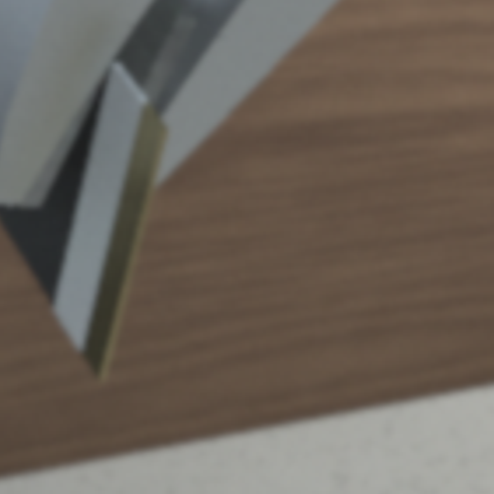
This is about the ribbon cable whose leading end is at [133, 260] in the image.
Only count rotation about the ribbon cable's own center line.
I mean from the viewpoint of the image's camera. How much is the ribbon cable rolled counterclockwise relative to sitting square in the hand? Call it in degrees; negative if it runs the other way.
+14

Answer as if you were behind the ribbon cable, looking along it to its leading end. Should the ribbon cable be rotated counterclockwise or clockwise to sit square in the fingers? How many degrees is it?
counterclockwise, 14°

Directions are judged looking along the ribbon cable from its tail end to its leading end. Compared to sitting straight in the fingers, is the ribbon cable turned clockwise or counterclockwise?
clockwise

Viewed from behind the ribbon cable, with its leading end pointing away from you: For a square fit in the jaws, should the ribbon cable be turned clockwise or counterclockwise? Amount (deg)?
counterclockwise, 14°
